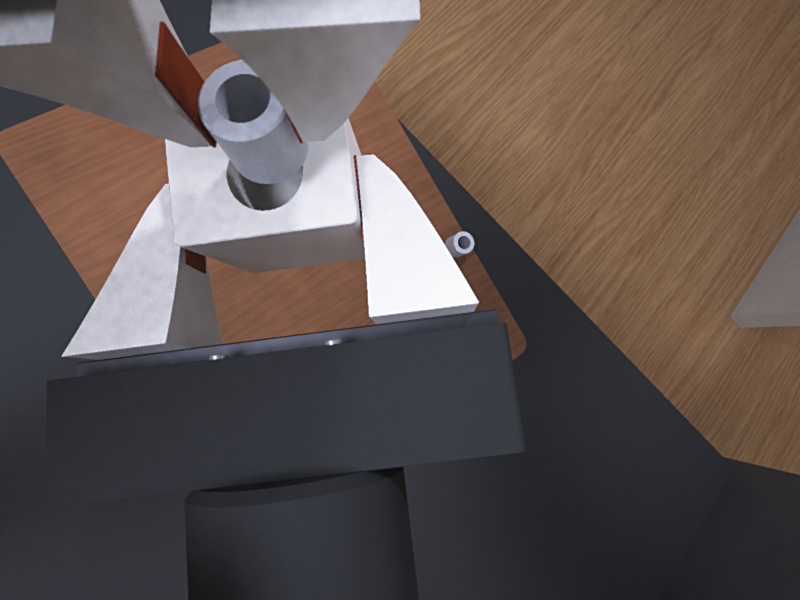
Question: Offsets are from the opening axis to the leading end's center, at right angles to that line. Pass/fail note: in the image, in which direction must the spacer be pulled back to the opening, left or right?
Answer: Left
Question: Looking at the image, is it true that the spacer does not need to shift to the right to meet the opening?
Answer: Yes
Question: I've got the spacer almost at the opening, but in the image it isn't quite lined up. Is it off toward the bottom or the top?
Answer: top
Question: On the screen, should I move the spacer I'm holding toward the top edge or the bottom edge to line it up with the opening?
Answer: bottom
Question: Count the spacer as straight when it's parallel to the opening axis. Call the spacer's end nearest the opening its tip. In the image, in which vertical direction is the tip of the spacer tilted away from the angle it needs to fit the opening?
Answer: Down
